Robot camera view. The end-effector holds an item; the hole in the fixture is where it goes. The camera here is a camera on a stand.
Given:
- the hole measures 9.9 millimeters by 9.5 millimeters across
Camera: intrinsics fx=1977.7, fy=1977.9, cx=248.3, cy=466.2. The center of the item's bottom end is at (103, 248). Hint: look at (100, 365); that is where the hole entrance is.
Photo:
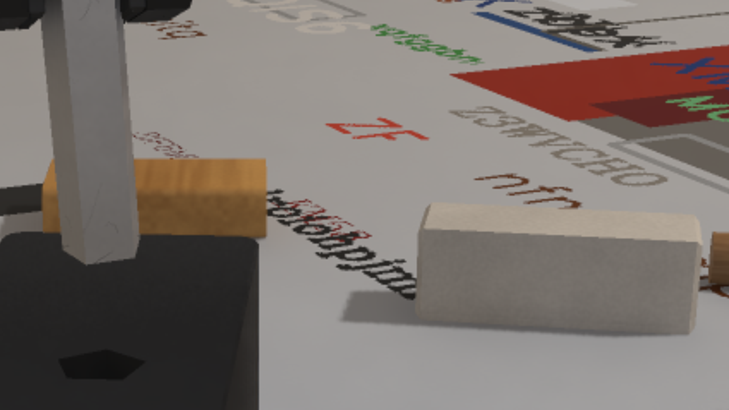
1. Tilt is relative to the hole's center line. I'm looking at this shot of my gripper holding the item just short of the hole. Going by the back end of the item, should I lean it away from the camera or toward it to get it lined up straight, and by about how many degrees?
Away from the camera, 5.2°
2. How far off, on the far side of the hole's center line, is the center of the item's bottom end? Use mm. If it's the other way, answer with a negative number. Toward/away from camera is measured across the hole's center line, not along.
-0.7
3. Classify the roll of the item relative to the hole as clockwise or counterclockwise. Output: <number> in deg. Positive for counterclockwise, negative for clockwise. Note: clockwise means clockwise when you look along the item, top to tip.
18.5
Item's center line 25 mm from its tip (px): (84, 19)
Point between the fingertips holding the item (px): (79, 20)
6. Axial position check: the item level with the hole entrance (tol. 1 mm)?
No
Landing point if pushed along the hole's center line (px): (107, 367)
